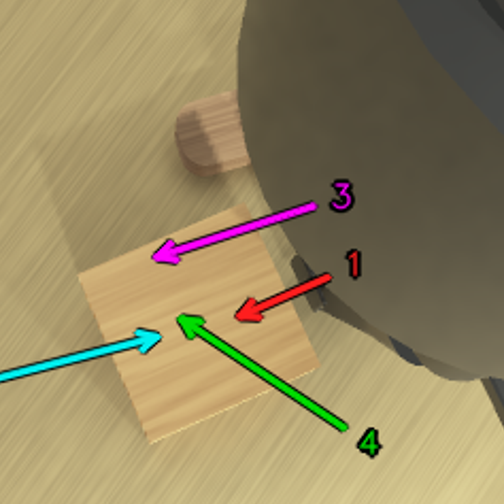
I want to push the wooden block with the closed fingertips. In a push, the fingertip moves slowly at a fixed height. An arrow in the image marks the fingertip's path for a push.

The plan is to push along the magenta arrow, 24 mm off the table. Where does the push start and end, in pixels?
From (313, 206) to (157, 256)

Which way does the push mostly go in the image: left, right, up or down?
left

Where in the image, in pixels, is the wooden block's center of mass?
(194, 330)

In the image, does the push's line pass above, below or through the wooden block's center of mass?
Above it

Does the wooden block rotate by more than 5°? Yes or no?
Yes
